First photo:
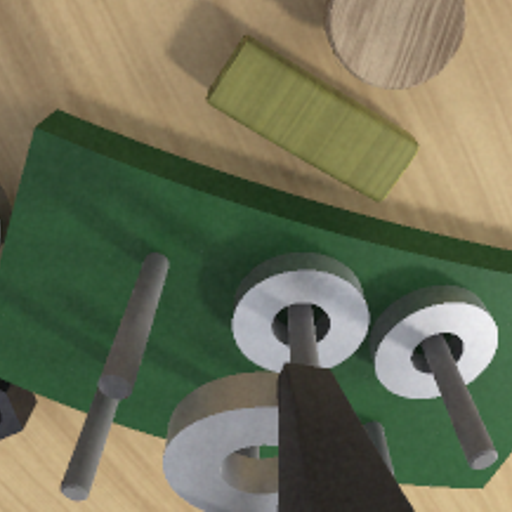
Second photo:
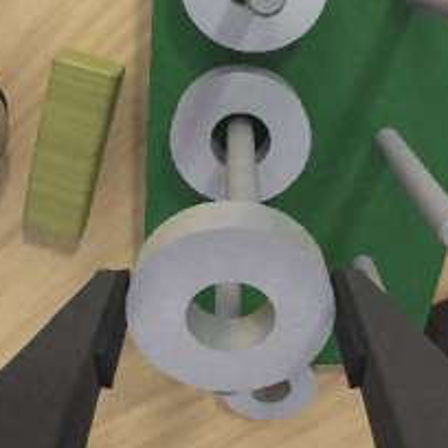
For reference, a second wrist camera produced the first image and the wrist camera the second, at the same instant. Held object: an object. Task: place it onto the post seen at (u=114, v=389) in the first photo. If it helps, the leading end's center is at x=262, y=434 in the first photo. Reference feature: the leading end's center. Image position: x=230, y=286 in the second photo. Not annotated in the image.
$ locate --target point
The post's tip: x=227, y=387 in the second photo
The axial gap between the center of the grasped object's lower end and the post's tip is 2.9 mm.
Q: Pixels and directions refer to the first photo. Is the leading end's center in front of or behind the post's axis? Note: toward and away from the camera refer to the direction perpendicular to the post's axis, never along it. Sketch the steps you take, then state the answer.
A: The first photo: leading end at x=262, y=434, post at x=114, y=389
The second photo: leading end at x=230, y=286, post at x=227, y=387
Let g be the gap along the axis, d the offset away from the first photo's camera, and s the offset to the right in the first photo
s ≈ 35.3 mm
In the first photo it looks 1.4 mm out along the axis: 0.7 g + 0.71 d - 0.12 s = 1.4
In the second photo it looks 0.6 mm across the axis (right is positive): 0.99 d - 0.13 s = 0.6
Solving: g = 2.7 mm, d = 5.2 mm
So: behind
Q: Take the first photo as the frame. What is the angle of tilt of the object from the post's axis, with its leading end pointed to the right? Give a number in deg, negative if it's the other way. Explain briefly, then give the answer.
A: Leading end at x=262, y=434
10 mm back along its center line: x=262, y=464
If it were straight, that would be at x=261, y=464
The difference has a component of 0.7 px to the right
At about 4.56 px/mm, that's 0.7 / 4.56 = 0.2 mm
Its tail end leans asin(0.2 / 10) = 1° that way, so its leading end points to the left
So: -1
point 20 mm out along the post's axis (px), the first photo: x=95, y=446
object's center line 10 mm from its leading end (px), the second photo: x=230, y=312
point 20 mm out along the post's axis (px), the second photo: x=226, y=445
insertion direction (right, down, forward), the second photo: [0.00, -0.29, 0.96]
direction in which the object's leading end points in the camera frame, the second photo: [0.00, -0.27, 0.96]
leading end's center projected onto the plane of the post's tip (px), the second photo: x=230, y=278
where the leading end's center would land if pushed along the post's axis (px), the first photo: x=262, y=426
